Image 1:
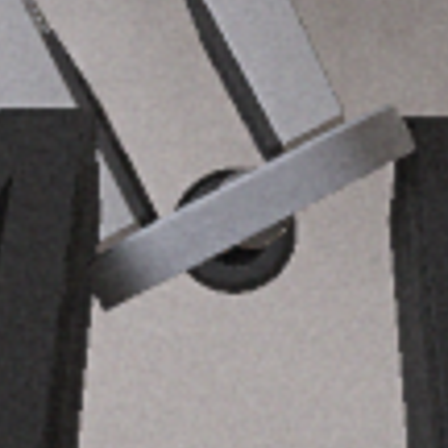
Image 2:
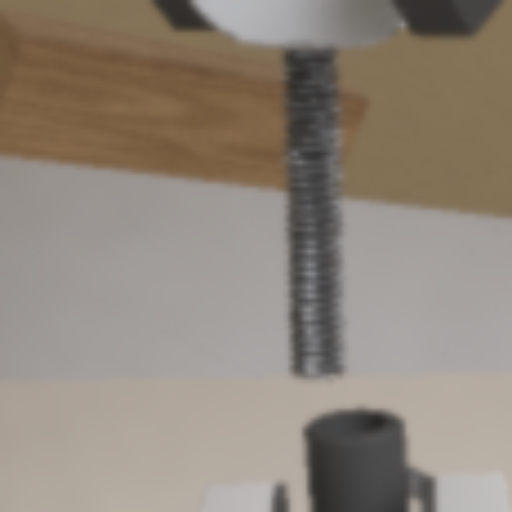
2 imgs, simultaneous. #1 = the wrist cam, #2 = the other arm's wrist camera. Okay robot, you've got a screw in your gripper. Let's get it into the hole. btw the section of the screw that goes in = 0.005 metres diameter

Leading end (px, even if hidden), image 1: (264,208)
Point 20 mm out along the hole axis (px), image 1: (236,231)

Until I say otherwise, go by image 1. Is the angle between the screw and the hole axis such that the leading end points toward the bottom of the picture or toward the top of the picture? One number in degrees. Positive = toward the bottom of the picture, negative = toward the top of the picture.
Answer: -1

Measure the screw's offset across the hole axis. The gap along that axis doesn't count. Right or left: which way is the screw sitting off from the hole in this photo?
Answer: right

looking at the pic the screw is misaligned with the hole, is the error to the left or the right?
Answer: to the right
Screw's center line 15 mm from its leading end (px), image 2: (313,202)
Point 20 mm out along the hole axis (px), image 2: (339,197)
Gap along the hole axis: 5 mm
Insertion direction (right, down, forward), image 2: [0.03, 0.94, 0.34]
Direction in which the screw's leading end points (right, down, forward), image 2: [-0.02, 0.93, 0.35]

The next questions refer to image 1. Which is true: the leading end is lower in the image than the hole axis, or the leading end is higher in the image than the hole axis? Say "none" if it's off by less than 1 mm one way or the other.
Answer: Higher

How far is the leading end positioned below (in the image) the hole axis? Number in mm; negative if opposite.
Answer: -2

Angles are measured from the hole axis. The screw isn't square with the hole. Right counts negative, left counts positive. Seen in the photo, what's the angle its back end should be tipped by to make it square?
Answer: -3°
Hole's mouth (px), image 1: (235,231)
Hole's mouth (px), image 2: (354,422)
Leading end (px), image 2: (317,373)
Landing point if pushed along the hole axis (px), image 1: (262,209)
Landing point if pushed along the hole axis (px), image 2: (321,426)
